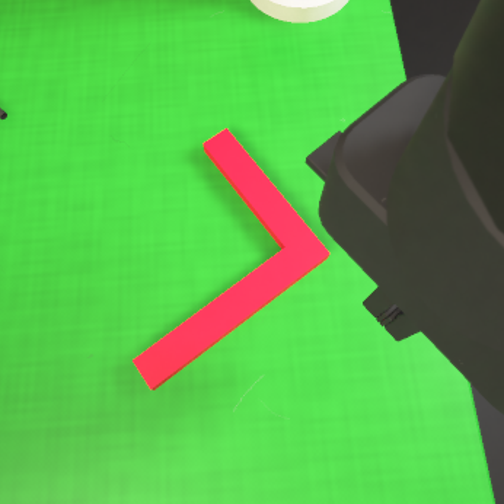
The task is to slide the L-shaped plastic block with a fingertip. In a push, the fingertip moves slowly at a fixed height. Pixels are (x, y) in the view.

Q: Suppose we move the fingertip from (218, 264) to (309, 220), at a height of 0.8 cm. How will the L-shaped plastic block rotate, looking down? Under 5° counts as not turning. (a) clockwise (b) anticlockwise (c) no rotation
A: c
